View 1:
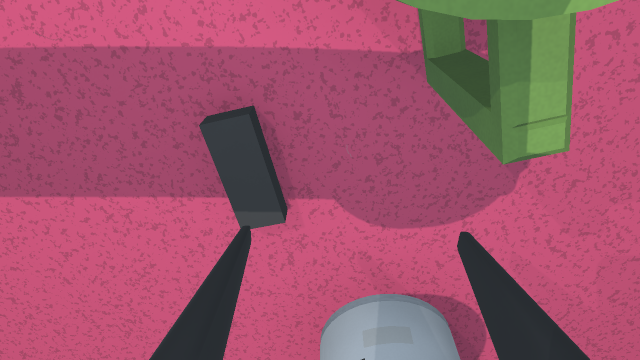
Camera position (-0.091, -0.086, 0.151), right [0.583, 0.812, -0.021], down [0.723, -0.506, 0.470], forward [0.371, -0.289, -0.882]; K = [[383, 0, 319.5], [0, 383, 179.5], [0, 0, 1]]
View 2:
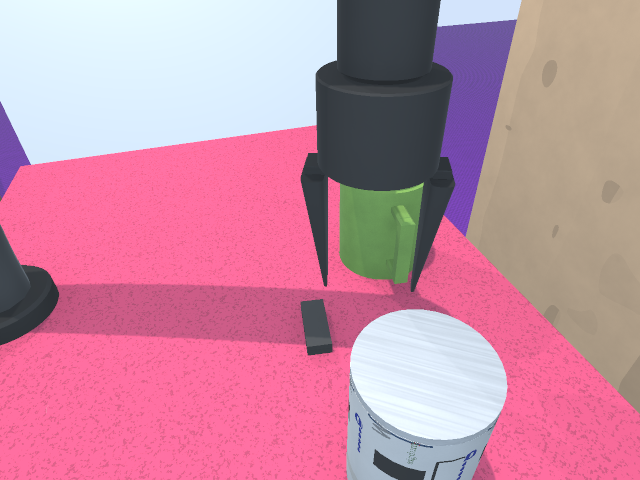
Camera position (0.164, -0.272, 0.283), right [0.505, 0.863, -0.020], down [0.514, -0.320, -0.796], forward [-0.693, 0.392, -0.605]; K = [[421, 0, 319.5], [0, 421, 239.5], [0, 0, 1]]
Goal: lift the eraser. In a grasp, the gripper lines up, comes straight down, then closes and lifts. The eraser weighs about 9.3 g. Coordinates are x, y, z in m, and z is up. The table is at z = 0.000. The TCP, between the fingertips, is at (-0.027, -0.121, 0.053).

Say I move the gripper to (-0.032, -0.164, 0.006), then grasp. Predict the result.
It's held firmly, and lifts cleanly.

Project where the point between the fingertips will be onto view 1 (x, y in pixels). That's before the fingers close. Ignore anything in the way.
(262, 209)

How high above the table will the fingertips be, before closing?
0.006 m
